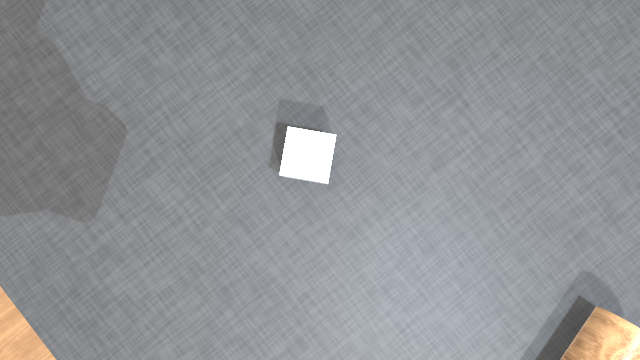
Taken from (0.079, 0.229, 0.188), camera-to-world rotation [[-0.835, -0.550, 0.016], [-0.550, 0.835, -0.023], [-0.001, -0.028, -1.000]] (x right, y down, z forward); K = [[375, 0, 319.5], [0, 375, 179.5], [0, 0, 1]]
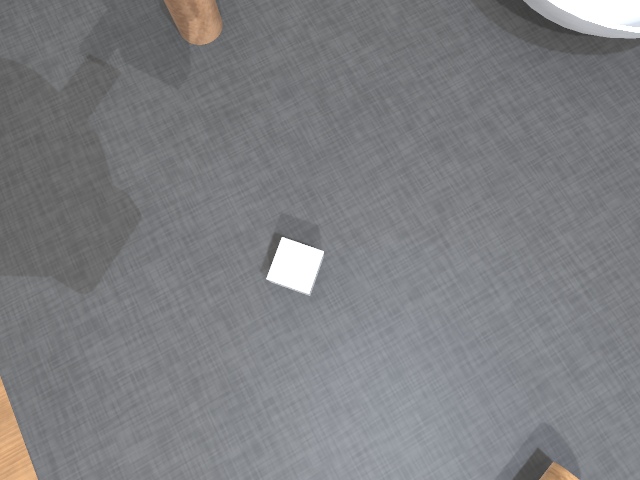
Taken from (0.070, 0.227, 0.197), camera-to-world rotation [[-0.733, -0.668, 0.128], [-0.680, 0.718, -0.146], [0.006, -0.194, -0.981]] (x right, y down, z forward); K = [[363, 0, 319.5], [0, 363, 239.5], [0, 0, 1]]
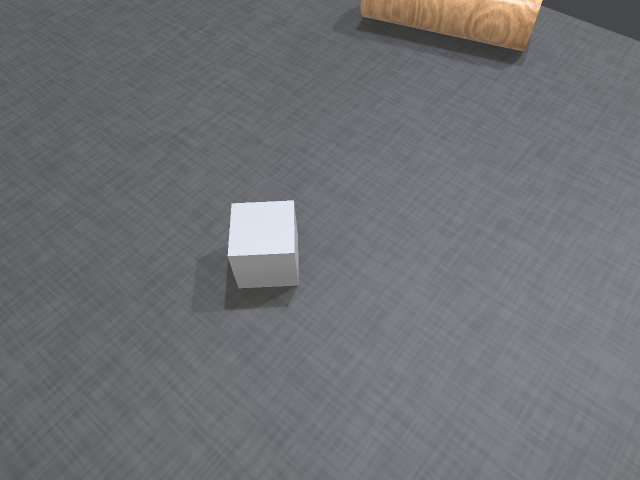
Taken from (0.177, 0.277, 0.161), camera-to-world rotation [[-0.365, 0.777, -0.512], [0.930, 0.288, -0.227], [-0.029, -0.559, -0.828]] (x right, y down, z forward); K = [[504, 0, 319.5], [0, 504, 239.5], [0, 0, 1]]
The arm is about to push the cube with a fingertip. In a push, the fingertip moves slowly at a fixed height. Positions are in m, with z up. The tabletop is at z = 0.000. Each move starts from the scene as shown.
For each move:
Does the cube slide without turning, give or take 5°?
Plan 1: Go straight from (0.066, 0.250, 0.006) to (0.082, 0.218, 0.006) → No
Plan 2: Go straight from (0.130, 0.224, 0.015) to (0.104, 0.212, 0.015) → No
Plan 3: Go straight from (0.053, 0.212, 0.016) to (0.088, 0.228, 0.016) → No
